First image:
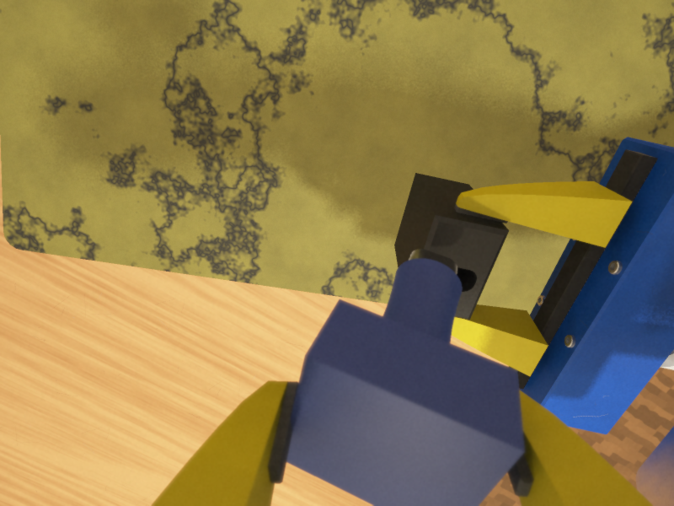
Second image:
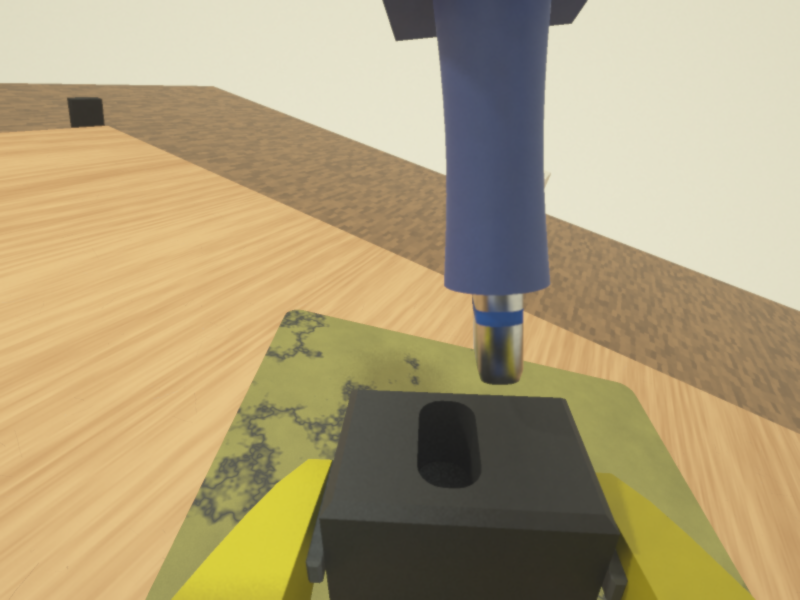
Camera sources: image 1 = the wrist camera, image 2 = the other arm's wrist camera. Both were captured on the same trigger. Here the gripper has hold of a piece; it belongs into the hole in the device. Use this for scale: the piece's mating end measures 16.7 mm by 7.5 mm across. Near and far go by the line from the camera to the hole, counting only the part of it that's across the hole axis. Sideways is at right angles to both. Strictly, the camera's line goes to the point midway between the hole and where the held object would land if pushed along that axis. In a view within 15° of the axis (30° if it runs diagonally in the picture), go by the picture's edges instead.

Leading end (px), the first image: [433, 261]
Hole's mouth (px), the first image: [451, 278]
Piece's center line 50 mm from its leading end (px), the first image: [408, 355]
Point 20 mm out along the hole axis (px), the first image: [463, 308]
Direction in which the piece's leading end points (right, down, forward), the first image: [0.33, -0.45, 0.83]
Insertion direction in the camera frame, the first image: [0.06, -0.45, 0.89]
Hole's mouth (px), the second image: [448, 439]
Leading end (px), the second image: [496, 368]
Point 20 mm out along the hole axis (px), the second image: [455, 334]
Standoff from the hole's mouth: 6.6 mm
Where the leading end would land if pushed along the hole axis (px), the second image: [493, 398]
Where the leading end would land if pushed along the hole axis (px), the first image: [430, 252]
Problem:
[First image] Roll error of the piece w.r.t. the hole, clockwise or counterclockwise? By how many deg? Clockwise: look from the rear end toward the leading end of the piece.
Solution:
Clockwise, 2 deg
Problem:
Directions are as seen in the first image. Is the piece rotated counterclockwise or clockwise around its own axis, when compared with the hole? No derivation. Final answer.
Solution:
Clockwise
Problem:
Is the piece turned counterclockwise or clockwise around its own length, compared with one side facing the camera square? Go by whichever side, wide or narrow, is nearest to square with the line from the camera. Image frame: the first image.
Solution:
Clockwise
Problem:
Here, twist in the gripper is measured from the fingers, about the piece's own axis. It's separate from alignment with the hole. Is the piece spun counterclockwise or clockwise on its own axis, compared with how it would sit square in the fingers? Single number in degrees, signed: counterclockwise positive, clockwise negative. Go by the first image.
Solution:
-14
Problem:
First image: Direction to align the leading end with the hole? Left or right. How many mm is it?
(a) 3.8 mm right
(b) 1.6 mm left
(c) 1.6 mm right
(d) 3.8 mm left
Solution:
a
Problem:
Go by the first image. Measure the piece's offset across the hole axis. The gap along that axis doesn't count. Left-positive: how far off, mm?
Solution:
3.8 mm
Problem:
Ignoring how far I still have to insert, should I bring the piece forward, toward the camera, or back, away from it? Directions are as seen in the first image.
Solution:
I should bring it back.
